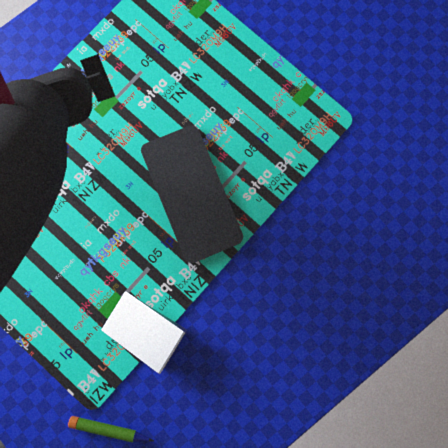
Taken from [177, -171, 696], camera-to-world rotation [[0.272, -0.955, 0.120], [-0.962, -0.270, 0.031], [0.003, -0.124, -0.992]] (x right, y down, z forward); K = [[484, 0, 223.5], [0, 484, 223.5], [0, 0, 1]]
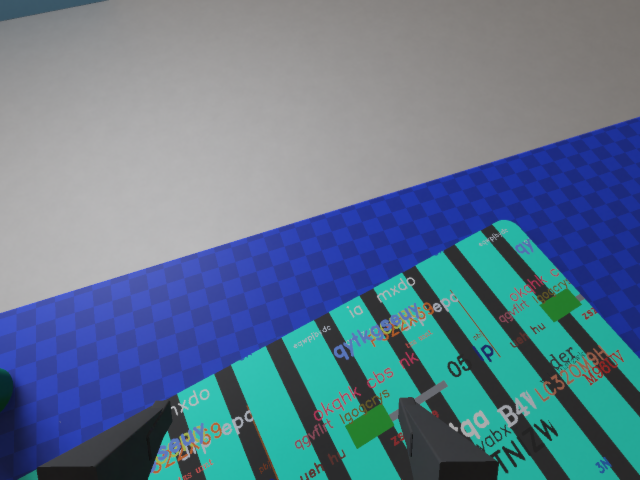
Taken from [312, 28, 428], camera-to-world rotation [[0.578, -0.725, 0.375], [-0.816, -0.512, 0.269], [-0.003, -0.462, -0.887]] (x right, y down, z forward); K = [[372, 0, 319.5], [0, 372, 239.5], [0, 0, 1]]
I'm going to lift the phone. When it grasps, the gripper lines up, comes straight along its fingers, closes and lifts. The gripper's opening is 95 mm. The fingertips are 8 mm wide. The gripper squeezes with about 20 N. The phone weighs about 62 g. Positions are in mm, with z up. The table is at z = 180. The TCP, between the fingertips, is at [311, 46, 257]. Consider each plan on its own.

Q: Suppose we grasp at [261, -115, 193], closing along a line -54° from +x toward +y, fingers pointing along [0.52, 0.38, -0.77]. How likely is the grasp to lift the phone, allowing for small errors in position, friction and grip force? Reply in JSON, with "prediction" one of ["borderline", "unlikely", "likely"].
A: {"prediction": "borderline"}

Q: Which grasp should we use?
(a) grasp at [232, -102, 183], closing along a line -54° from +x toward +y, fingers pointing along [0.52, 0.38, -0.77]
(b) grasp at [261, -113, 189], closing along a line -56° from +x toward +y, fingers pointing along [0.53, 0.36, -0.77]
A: (b)

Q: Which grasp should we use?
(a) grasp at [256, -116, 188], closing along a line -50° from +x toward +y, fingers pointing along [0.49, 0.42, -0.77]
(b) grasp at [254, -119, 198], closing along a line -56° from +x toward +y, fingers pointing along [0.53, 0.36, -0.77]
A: (a)

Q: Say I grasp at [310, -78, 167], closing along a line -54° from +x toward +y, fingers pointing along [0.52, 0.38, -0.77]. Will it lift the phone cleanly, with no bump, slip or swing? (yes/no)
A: no

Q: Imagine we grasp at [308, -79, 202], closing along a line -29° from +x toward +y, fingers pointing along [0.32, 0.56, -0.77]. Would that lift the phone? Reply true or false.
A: false
